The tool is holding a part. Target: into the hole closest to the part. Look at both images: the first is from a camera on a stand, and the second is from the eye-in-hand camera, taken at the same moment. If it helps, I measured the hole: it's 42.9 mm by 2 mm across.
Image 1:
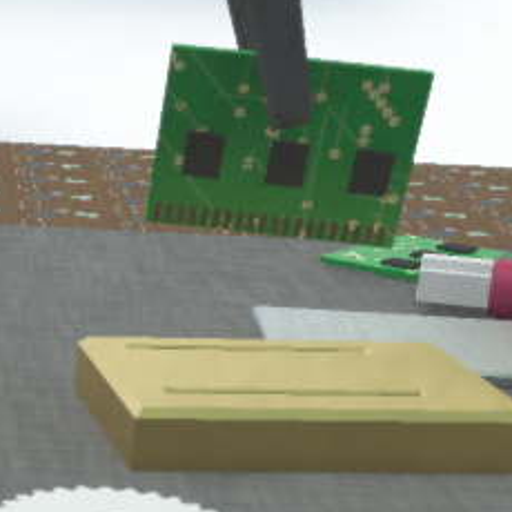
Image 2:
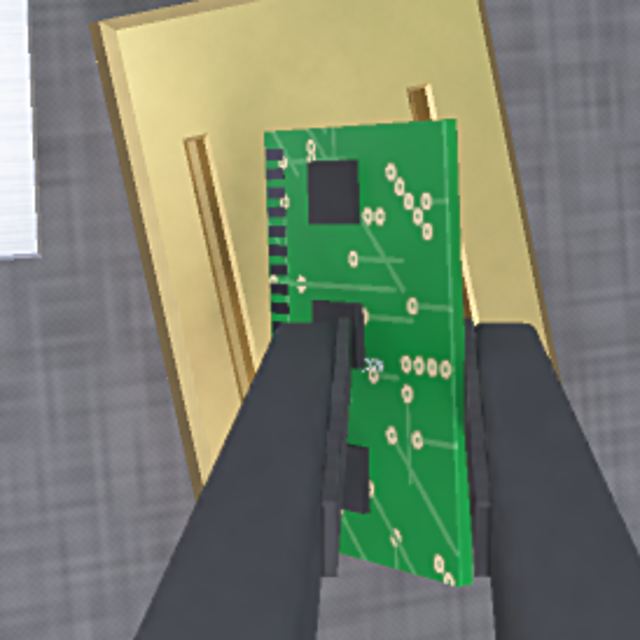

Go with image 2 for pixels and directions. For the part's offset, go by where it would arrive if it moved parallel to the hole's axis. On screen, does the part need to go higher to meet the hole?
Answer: No
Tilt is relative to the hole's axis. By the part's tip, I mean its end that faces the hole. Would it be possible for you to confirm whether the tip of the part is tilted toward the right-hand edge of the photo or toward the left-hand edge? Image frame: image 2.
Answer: It is tilted toward the left-hand edge.
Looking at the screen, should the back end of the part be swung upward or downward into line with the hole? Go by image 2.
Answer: downward
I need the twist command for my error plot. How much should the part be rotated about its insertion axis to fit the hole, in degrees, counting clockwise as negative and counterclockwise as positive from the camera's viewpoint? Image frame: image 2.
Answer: 11.5°
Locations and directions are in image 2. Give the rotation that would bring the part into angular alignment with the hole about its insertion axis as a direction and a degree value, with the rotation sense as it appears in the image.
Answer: anticlockwise 11.5 deg
